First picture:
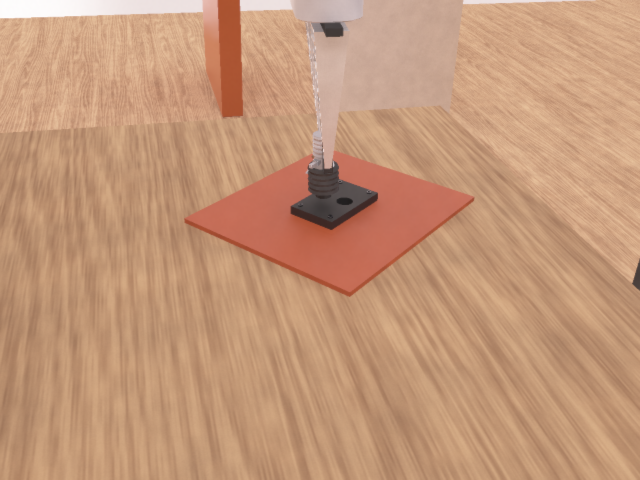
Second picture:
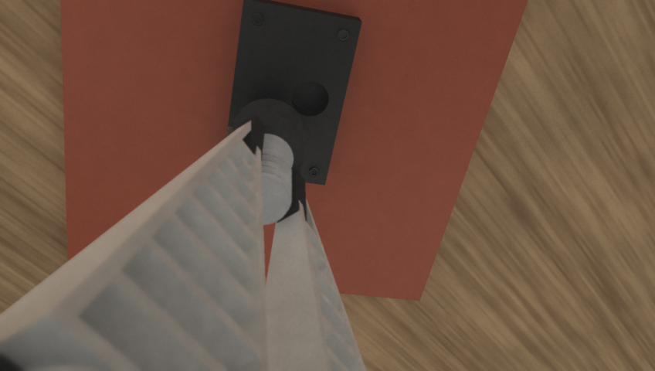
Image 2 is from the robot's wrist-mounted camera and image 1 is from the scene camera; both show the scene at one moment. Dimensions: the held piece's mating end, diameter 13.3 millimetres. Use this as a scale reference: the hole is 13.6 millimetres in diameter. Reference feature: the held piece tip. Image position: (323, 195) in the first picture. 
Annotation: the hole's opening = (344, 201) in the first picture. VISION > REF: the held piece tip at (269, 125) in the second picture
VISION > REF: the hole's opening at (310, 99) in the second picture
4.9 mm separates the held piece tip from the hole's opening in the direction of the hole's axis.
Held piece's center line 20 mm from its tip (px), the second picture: (266, 149)

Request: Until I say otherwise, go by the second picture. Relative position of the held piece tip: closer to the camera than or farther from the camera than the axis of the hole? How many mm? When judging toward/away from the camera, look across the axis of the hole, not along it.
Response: 7 mm farther

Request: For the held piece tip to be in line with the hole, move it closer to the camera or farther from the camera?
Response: Closer

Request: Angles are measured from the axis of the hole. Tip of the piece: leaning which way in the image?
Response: Right
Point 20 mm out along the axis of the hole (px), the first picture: (345, 178)
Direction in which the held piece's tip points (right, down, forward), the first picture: [0.01, 0.86, 0.51]
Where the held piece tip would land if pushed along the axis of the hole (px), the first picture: (323, 200)

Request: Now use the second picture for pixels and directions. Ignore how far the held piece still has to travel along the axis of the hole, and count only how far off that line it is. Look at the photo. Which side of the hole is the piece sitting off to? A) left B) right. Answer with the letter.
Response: A

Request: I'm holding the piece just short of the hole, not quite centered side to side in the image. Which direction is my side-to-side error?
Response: Leftward.
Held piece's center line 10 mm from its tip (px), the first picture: (323, 184)
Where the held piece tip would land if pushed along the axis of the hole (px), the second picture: (269, 120)
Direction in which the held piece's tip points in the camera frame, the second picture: [-0.06, -0.48, 0.87]
